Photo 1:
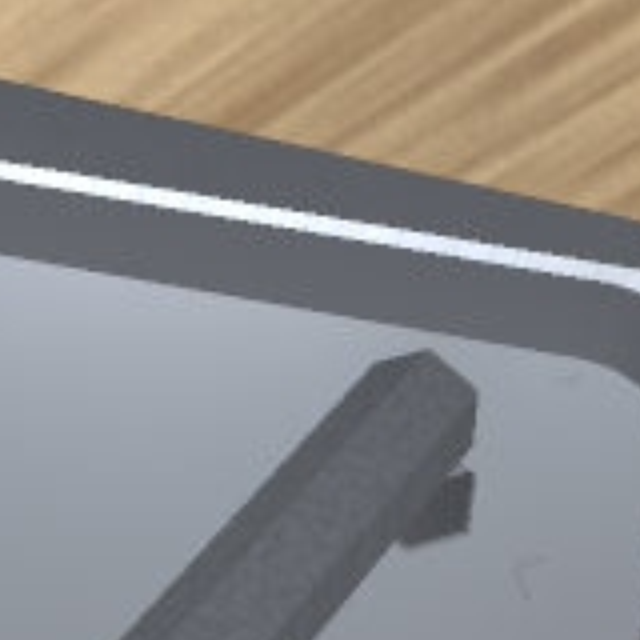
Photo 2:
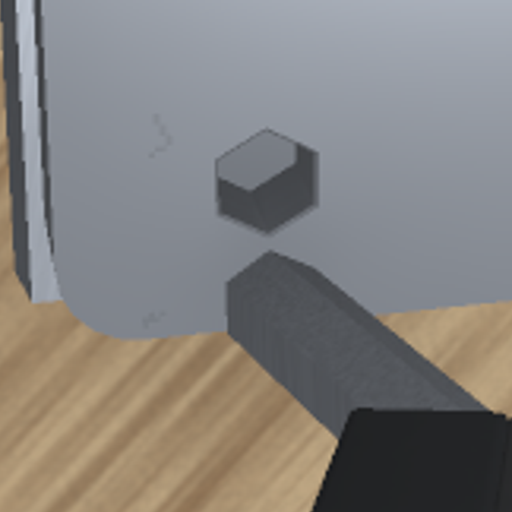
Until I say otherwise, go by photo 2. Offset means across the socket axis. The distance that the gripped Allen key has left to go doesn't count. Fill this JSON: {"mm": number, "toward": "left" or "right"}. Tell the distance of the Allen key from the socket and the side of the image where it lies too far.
{"mm": 2.8, "toward": "left"}
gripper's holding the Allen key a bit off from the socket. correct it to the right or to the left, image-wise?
to the right
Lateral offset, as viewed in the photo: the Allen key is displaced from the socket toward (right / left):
Left
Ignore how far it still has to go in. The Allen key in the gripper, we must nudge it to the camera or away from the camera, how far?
To the camera, 6.7 mm.
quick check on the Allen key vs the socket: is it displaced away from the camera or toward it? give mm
away from the camera, 6.7 mm
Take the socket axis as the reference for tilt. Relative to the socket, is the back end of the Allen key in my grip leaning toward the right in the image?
Yes
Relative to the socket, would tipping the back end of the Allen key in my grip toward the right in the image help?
No
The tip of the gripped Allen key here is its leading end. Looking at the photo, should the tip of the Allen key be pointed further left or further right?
It should be pointed further right.
